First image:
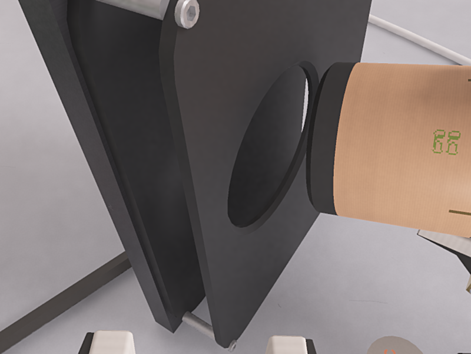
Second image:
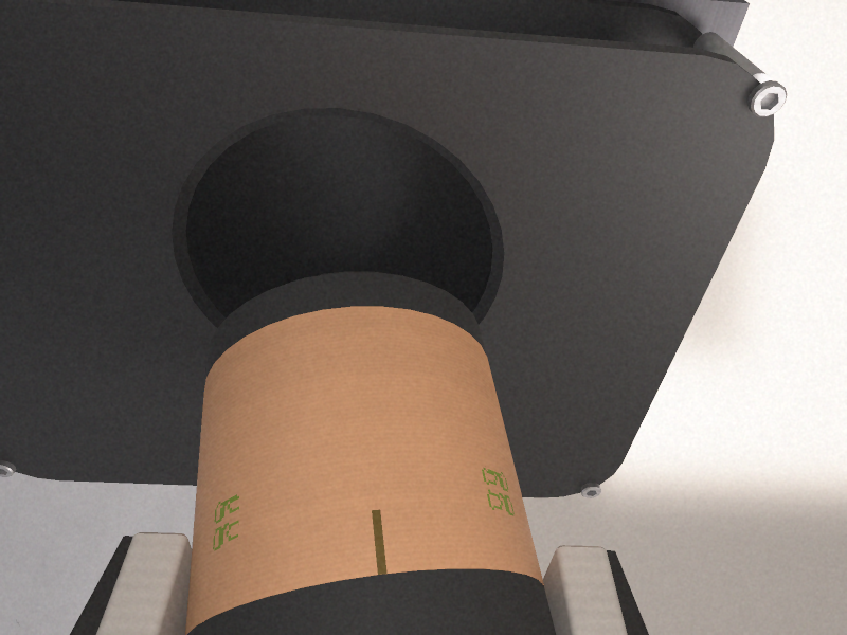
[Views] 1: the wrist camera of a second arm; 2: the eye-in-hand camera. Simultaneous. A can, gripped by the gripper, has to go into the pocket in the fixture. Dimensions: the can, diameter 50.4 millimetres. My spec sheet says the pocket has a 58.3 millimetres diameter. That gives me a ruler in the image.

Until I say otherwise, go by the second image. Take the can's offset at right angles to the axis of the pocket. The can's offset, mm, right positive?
3.6 mm
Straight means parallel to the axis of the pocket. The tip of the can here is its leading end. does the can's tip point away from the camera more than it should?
no
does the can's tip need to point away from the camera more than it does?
yes
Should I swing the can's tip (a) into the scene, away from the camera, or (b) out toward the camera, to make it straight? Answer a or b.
a
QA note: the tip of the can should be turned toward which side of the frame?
Right
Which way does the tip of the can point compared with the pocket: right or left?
Left
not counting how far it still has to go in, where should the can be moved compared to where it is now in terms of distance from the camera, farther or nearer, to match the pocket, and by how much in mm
nearer, 11.3 mm
